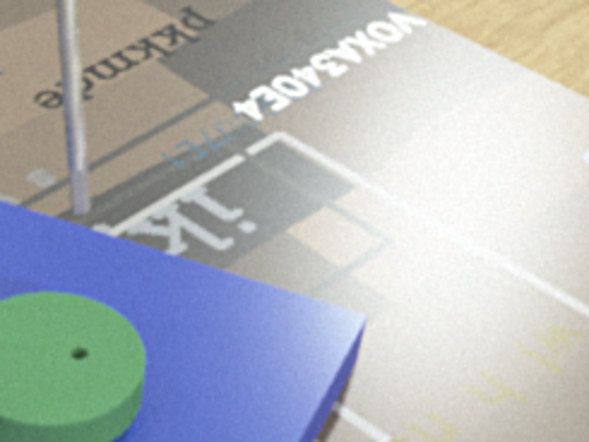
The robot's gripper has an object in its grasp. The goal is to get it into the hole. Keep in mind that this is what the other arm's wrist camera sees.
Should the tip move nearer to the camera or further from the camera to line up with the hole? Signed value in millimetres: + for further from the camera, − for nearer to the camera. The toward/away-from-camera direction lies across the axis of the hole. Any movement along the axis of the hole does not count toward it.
1.9
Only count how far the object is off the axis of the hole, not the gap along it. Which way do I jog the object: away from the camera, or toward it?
away
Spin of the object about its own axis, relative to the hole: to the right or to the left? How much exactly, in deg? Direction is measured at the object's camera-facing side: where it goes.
Can't tell exactly from this view: probably between 6.0 degrees left and 41.0 degrees right. I'd look again from closer, or from another side.
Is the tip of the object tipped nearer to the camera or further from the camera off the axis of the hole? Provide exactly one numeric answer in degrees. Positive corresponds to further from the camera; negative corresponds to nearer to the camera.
-4.4
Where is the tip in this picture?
(80, 210)
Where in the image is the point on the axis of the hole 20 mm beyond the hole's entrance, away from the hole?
(81, 280)
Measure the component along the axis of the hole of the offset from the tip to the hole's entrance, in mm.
39.4 mm
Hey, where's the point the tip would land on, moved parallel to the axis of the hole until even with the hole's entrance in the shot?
(75, 358)
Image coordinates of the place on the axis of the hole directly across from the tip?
(84, 204)
